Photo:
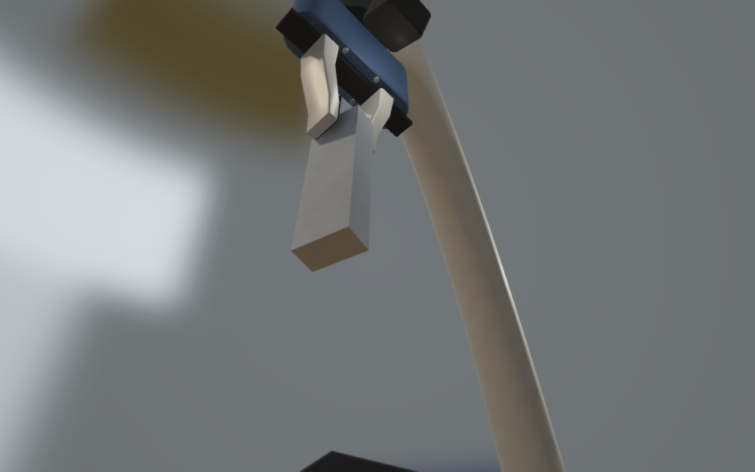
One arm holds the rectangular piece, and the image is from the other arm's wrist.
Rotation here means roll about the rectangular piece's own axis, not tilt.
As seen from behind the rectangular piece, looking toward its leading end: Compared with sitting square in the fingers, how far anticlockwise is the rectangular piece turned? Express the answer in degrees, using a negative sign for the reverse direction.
14
